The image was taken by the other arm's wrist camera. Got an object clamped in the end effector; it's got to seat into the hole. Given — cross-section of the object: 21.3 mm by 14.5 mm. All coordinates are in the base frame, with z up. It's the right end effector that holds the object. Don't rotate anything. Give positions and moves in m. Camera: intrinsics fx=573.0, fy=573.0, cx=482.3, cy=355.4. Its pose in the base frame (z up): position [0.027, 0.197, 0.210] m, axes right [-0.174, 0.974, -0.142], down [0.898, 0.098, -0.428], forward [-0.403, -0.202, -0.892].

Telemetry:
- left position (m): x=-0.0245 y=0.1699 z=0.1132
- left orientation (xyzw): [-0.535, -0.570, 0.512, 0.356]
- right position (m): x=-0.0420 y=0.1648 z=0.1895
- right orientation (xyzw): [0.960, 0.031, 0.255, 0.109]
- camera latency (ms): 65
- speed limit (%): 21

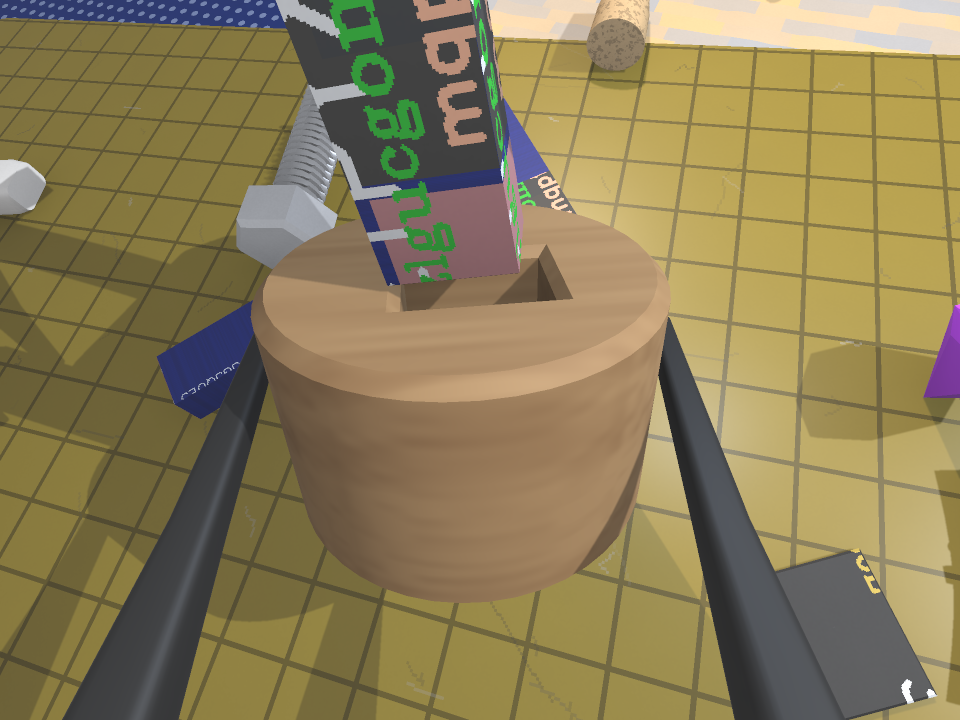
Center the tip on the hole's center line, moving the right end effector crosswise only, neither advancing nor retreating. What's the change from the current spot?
x=-0.0008 y=0.0024 z=-0.0005
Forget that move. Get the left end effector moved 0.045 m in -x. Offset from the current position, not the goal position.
x=-0.0450 y=0.0000 z=0.0000
